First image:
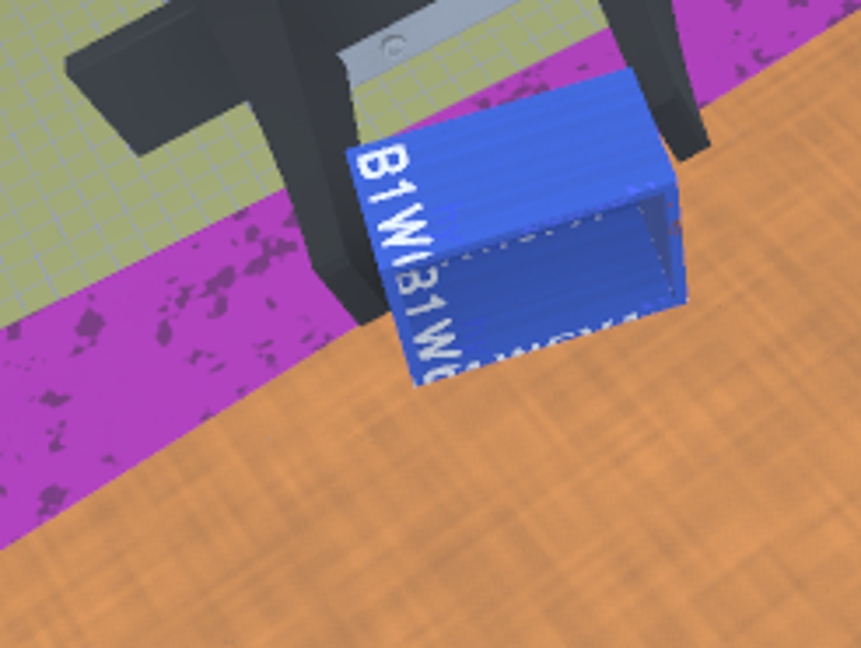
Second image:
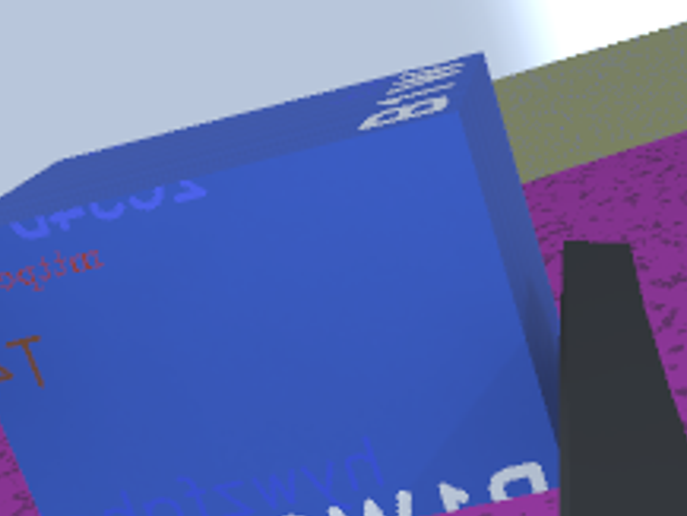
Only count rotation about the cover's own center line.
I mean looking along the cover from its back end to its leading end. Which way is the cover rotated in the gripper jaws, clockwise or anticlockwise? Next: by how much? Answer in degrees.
anticlockwise, 16 degrees

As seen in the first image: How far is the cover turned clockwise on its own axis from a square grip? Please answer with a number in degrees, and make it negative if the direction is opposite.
16

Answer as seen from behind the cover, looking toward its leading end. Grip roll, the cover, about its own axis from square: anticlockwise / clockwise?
anticlockwise

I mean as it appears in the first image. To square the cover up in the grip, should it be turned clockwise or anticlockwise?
anticlockwise
